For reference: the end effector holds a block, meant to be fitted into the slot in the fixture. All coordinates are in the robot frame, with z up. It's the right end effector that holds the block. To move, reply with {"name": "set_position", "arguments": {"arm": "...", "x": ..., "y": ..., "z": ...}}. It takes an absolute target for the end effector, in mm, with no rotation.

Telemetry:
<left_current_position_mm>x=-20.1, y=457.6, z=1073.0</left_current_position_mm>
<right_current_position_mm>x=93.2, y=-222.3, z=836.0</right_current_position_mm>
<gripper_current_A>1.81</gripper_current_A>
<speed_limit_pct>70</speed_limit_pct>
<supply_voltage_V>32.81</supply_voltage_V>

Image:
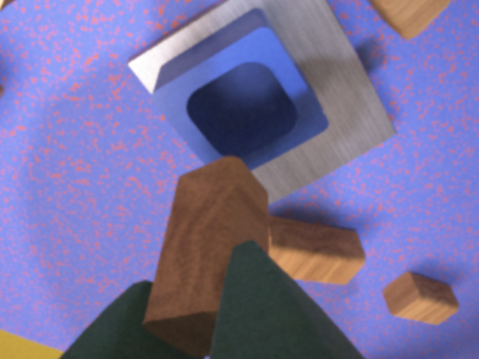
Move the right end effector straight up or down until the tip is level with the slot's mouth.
{"name": "set_position", "arguments": {"arm": "right", "x": 93.2, "y": -222.3, "z": 823.0}}
